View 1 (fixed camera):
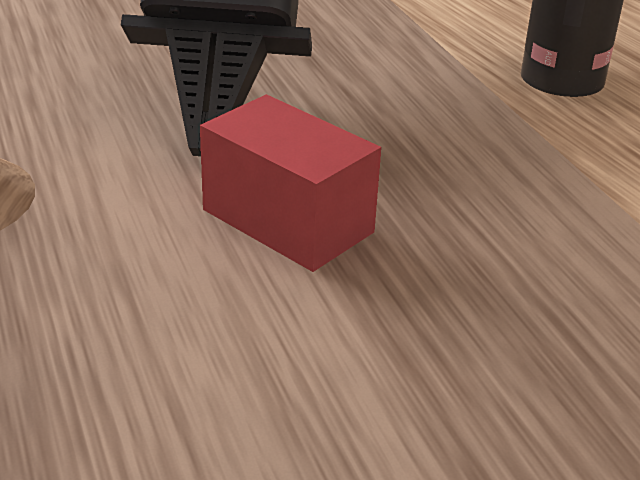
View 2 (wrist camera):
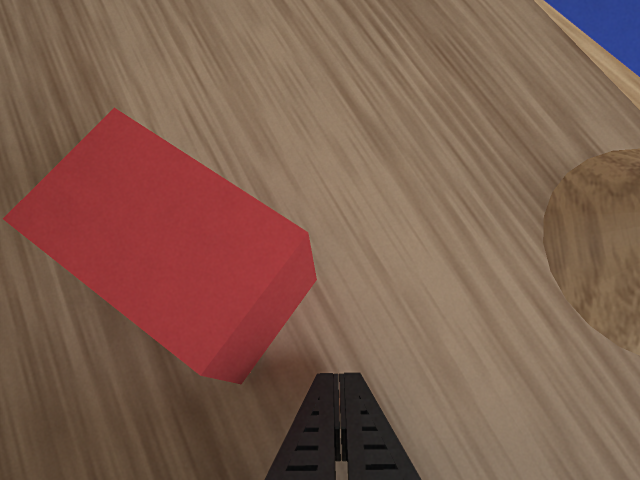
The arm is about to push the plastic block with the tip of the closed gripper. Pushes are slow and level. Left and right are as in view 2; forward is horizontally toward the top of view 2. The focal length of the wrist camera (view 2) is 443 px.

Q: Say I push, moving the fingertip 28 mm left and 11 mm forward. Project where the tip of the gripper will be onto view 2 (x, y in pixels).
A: (238, 347)

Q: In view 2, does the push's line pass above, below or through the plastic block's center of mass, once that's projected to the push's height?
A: Below it

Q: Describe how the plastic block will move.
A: It slides, and turns clockwise by about 10° (seen from above).
